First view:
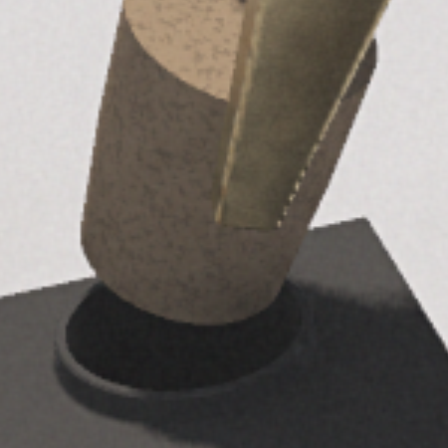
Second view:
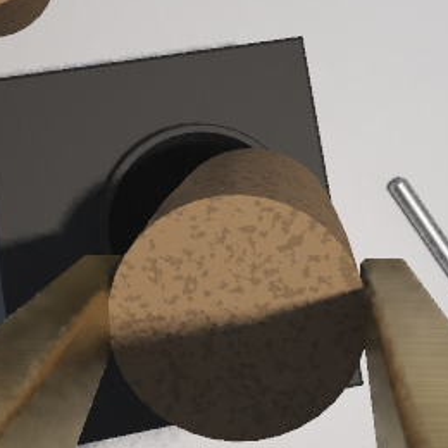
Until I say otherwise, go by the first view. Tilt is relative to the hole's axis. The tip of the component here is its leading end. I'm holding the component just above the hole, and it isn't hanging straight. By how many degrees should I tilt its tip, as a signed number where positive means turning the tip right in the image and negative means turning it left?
18°
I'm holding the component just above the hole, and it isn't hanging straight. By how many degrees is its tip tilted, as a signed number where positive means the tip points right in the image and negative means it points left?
-18°
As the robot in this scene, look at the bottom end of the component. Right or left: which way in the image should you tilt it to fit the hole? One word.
right
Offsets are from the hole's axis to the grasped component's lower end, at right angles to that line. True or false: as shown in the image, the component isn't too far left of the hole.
True
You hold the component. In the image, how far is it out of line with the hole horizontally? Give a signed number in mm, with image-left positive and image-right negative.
-1.0 mm
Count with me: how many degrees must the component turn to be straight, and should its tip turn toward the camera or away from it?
10 degrees, toward the camera.
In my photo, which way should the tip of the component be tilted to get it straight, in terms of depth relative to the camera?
Toward the camera
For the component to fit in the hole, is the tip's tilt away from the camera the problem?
Yes
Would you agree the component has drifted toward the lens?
No
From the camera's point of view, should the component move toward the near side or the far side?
Toward the near side.
